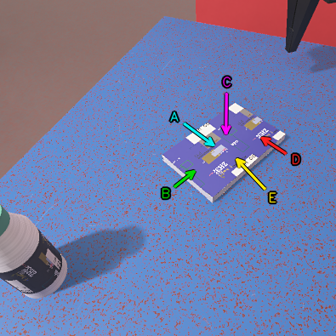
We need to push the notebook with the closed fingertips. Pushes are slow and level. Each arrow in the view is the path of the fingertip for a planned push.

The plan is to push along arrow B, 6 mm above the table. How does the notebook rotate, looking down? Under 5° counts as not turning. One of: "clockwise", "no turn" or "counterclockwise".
no turn
